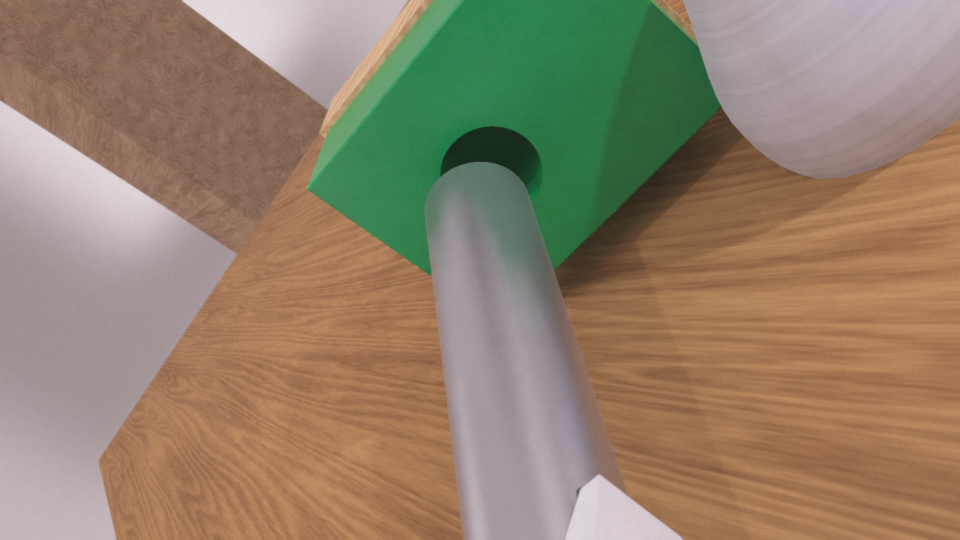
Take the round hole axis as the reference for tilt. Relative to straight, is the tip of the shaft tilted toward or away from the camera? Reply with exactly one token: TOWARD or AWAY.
TOWARD
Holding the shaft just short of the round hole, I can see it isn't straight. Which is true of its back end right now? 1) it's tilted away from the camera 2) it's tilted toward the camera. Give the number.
1
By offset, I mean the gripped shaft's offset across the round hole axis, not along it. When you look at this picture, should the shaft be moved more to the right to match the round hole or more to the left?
right
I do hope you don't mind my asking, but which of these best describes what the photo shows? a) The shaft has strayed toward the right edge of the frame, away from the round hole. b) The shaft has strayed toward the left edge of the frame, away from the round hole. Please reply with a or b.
b
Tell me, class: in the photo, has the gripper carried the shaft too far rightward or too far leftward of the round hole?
It has carried it too far leftward.
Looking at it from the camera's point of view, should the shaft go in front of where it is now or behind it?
front
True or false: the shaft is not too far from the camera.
False
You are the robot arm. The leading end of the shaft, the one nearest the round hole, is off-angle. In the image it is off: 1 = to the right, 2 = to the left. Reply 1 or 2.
2
